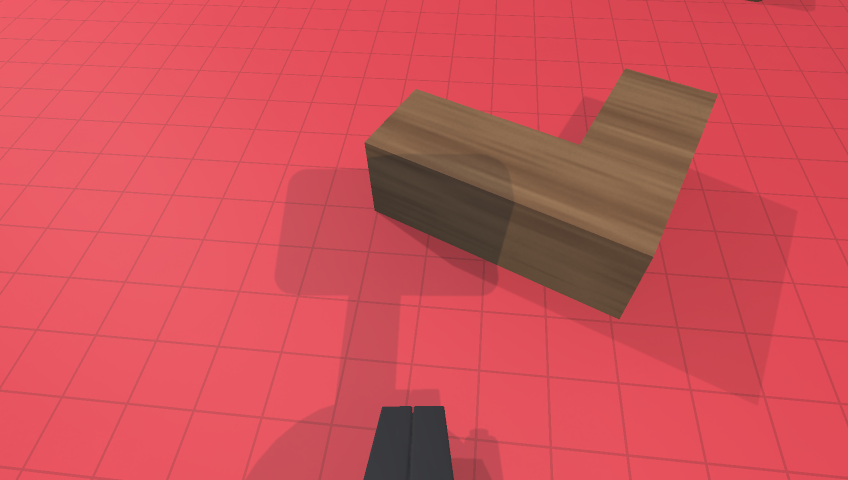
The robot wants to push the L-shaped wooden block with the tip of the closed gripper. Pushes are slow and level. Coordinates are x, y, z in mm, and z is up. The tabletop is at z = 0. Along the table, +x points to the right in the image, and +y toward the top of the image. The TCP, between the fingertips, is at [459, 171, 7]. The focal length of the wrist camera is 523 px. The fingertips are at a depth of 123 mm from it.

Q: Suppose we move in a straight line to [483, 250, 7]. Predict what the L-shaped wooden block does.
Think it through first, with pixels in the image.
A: The push goes from [413, 426] to [487, 183].
In the image, it goes mostly up.
The center of mass is at [555, 182]. Projected to the push's height, it's at [550, 201].
The push's line passes left of the center of mass.
Pushing up, left of the center of mass, turns it clockwise.
Answer: It slides, and turns clockwise by about 25° (seen from above).
